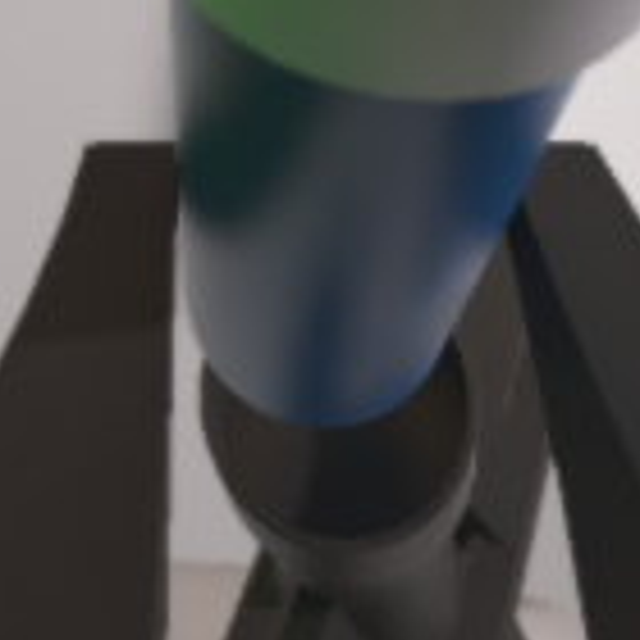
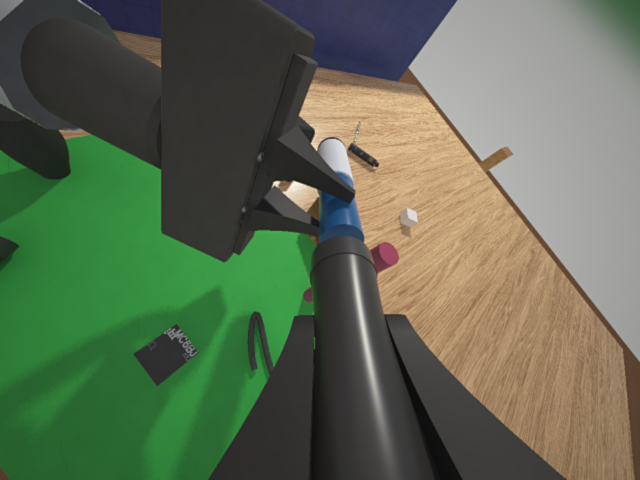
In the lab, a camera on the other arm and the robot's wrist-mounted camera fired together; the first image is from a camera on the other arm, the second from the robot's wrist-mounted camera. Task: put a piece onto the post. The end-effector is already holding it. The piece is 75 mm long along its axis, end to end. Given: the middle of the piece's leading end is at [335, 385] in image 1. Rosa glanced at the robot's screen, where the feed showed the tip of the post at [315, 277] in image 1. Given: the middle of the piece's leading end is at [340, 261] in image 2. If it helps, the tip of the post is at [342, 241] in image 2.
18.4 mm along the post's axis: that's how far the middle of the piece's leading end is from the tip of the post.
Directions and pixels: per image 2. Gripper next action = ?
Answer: Tilt the piece's back end 9 degrees away from the camera, pivoting on its leading end. Shift the piece 1.6 mm right and 4.9 mm away from the camera. Then push it straight on.
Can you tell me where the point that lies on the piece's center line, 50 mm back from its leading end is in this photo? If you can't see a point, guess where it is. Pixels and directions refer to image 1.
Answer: [359, 522]
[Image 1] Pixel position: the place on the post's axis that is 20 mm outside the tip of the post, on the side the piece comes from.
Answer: [301, 347]
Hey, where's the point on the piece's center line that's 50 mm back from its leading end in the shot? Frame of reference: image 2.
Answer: [356, 373]
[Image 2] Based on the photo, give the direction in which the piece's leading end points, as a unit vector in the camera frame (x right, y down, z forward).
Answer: [-0.01, -0.55, 0.84]
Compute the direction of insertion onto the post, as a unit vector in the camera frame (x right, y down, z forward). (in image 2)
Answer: [-0.01, -0.68, 0.74]
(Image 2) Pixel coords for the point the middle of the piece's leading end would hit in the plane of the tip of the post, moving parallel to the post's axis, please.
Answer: [338, 235]
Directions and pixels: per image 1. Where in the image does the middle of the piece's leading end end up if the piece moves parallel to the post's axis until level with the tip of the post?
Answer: [354, 324]
